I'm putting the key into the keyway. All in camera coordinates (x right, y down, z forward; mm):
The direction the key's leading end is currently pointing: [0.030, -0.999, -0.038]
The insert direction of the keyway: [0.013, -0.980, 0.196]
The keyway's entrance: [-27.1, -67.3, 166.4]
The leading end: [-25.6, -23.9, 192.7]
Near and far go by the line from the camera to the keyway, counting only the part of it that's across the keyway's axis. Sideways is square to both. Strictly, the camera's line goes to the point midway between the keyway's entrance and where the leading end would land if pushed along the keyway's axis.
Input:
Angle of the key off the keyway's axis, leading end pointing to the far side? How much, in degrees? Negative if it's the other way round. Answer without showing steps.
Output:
-13.5
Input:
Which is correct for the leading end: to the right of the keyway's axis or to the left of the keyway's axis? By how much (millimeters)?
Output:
right, 7.5 mm
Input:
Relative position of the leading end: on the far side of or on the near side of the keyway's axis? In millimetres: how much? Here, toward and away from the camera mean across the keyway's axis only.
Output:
far side, 33.5 mm
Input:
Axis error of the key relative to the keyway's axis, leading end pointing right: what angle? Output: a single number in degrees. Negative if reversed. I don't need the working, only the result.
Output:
-1.2
